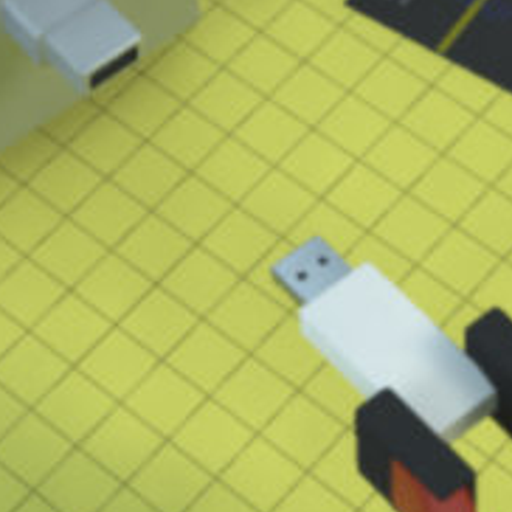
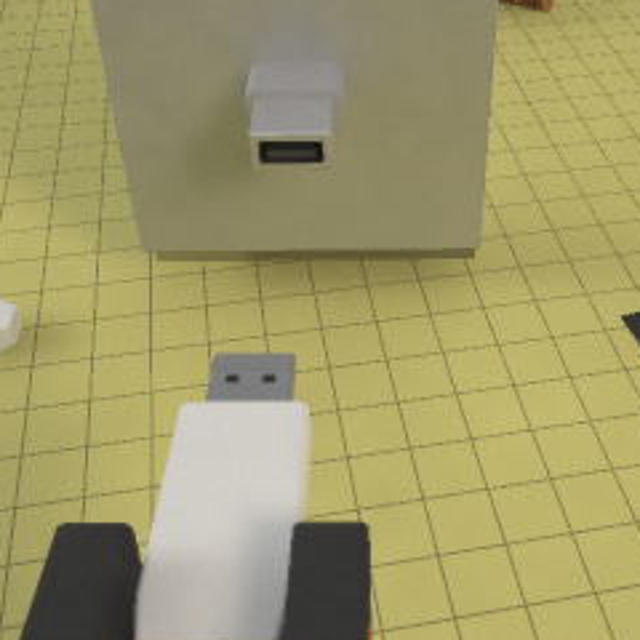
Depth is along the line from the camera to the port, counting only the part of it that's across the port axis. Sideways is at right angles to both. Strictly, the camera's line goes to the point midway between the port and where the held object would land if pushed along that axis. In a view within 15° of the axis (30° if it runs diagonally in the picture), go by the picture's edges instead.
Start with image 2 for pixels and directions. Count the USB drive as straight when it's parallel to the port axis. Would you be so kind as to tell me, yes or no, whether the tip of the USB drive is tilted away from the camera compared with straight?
Yes

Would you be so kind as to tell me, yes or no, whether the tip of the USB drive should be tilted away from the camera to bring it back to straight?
No

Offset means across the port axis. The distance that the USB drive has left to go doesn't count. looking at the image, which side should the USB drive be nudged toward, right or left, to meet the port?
right

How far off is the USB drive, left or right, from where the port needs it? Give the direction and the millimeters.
1.6 mm left

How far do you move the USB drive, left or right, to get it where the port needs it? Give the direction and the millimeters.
1.6 mm right
